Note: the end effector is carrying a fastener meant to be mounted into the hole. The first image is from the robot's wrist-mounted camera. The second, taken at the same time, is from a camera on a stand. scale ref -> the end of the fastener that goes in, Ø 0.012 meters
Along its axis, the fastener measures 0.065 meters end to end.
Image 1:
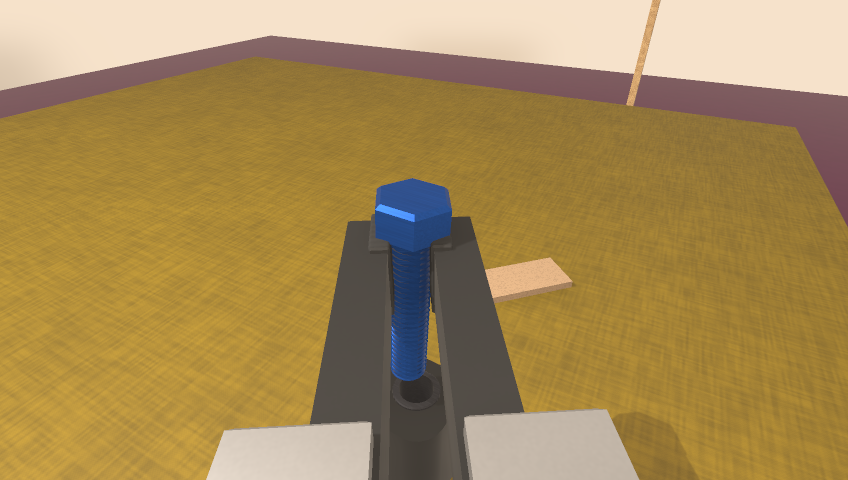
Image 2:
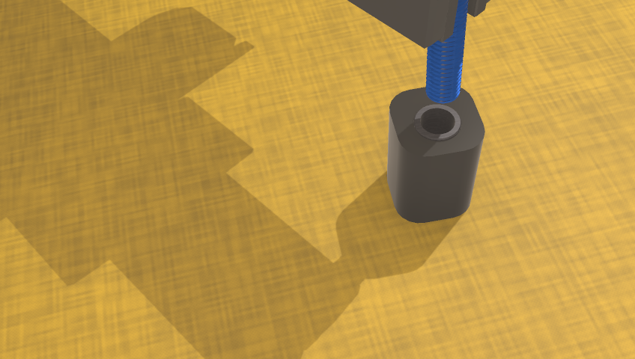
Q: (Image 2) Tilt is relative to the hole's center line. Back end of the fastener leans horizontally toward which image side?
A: Left
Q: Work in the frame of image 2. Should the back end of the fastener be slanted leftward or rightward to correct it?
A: It should be slanted rightward.
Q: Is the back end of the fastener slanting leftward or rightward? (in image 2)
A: It slants leftward.
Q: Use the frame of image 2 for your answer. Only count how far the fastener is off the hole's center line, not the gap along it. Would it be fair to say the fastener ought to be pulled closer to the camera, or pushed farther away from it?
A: pulled
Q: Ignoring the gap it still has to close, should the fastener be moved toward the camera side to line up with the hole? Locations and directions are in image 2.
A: Yes
